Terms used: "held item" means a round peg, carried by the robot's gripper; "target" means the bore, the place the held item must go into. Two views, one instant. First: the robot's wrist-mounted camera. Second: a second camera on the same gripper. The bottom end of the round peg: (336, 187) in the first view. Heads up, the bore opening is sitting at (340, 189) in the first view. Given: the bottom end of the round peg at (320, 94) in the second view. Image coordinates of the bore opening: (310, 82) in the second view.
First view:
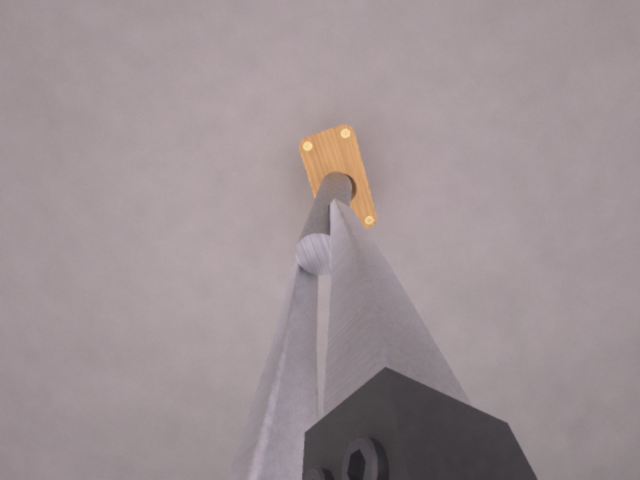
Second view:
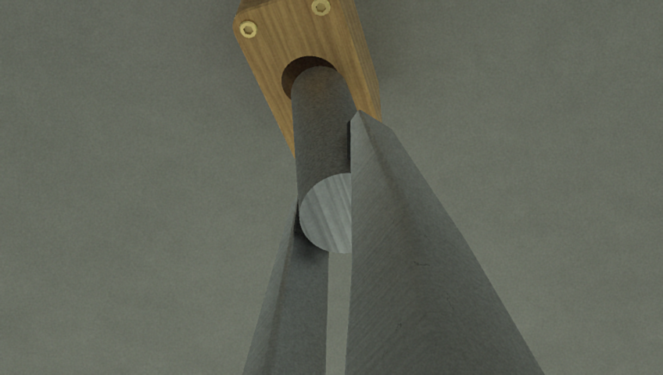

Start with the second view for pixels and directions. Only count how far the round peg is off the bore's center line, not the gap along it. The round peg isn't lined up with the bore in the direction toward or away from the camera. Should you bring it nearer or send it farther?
Nearer

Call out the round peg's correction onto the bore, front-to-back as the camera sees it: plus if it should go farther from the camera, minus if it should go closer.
-1.6 mm

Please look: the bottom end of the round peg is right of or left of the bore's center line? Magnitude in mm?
3.3 mm right

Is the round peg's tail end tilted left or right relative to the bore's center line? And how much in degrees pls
5 degrees right

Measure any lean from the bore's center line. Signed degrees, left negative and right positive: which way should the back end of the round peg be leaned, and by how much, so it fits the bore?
-5°

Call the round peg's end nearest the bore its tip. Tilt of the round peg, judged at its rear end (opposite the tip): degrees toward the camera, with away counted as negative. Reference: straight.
14°
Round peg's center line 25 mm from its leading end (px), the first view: (332, 203)
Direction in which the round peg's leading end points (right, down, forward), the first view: [0.13, -0.51, 0.85]
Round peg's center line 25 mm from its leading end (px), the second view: (326, 123)
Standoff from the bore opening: 4.2 mm
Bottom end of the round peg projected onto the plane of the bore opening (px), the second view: (320, 87)
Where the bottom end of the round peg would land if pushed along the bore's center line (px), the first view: (335, 186)
